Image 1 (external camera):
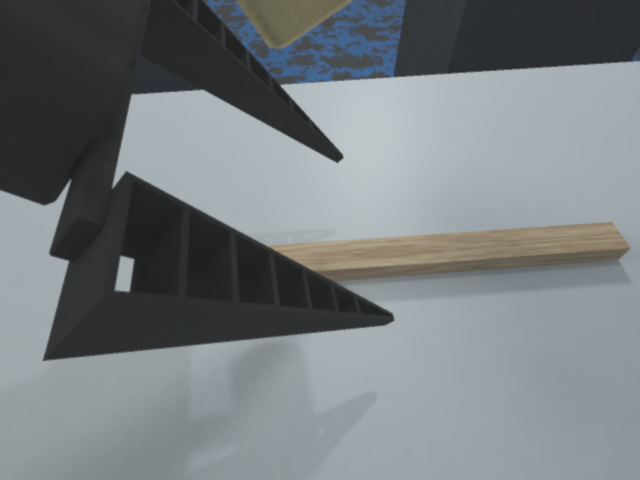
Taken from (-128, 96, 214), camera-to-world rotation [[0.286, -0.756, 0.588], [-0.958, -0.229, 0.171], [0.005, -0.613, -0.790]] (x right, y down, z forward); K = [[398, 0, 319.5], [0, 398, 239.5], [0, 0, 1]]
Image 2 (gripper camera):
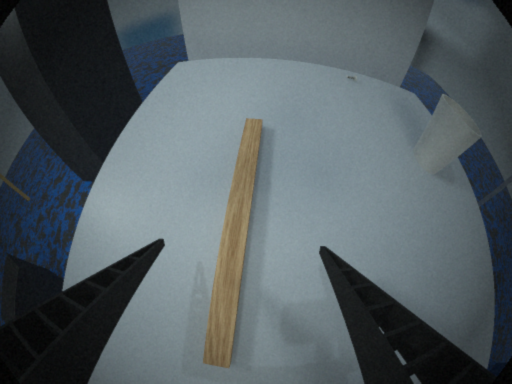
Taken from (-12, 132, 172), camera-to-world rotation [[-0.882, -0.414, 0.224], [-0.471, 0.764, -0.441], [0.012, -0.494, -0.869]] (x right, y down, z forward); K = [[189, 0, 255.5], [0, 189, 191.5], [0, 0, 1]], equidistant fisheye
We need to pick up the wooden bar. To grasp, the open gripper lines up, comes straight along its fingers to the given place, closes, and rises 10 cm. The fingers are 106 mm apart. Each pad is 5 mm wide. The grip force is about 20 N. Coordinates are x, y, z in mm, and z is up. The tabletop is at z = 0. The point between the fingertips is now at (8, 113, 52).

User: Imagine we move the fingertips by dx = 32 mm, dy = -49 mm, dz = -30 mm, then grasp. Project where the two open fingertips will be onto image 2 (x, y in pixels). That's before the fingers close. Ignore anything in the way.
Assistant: (183, 190) and (295, 193)

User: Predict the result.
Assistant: The fingers miss it, and close on air.
